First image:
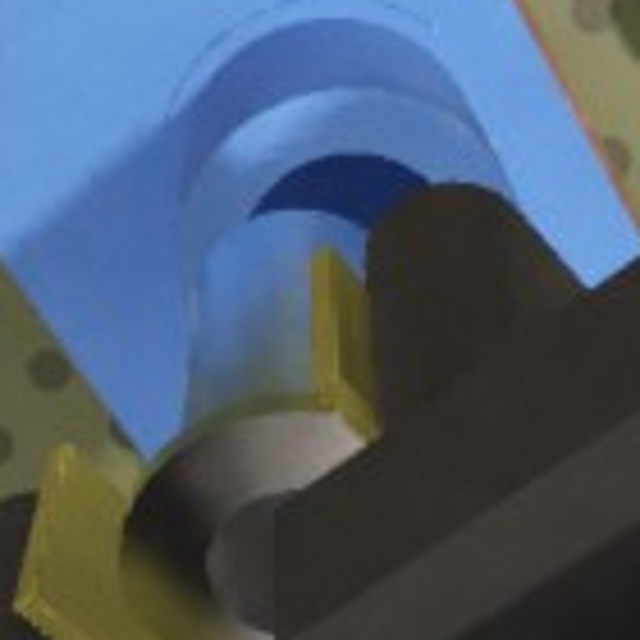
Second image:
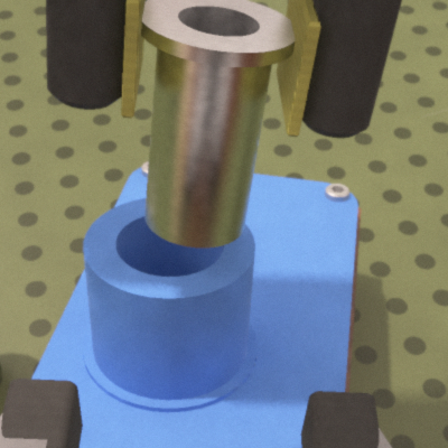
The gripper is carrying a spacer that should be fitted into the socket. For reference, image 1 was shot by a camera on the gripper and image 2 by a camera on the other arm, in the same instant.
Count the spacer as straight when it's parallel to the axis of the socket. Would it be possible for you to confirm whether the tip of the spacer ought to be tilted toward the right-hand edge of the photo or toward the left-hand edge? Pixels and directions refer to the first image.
It ought to be tilted toward the left-hand edge.
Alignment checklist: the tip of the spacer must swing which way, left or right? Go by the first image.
left
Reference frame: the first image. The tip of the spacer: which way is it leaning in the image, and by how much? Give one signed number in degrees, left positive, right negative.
-3°
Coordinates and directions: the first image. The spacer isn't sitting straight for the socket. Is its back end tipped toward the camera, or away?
Away
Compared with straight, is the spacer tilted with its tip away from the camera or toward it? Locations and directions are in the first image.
It's tilted with its tip toward the camera.
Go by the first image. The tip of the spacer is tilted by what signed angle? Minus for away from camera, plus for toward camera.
+4°
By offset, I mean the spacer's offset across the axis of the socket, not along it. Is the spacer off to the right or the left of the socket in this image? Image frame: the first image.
The left
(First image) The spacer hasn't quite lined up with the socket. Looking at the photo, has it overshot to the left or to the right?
It has overshot to the left.
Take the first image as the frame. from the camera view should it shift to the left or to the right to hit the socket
to the right
